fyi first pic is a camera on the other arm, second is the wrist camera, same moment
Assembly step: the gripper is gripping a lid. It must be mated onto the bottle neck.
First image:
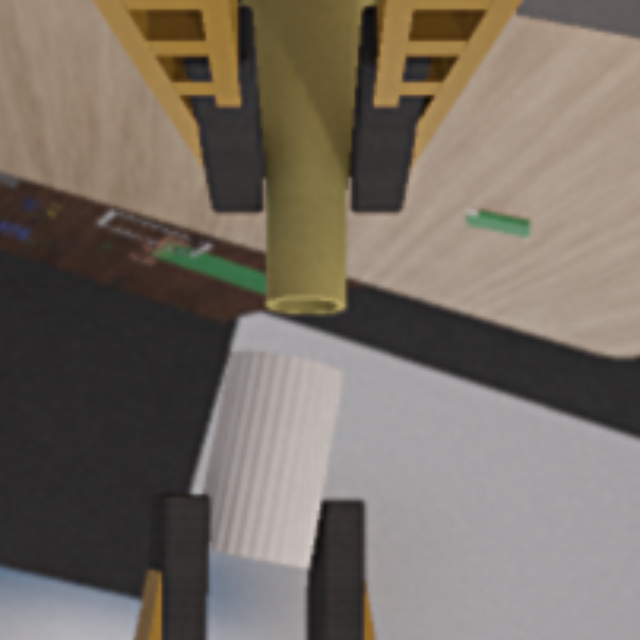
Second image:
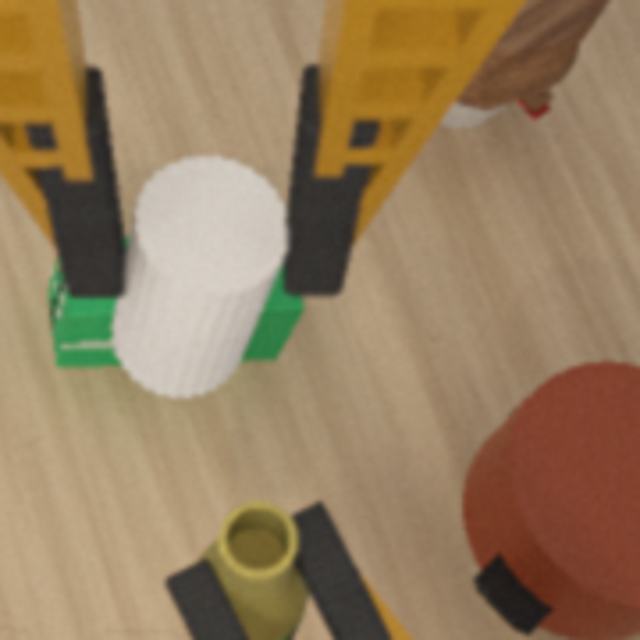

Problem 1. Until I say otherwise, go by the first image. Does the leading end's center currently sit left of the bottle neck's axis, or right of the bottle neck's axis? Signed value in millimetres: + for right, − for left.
-2.6
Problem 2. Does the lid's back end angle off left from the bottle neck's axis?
Yes
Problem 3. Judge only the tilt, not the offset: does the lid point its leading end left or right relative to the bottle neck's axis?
Right
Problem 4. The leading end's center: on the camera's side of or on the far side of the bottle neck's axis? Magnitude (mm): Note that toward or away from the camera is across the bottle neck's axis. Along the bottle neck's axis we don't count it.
29.9 mm to the far side
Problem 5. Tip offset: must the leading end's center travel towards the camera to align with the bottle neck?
Yes
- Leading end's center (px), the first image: [286, 365]
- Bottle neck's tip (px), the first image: [305, 306]
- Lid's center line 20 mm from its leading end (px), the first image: [263, 490]
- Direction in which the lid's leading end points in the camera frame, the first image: [0.18, -0.98, 0.13]
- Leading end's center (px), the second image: [178, 336]
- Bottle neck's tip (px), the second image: [258, 538]
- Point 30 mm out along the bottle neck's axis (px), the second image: [267, 481]
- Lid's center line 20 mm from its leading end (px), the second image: [199, 267]
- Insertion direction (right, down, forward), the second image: [0.00, 0.25, 0.97]
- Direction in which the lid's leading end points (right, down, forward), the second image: [-0.16, 0.31, 0.94]
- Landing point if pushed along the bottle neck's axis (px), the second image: [178, 344]
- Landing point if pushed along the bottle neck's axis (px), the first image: [287, 345]
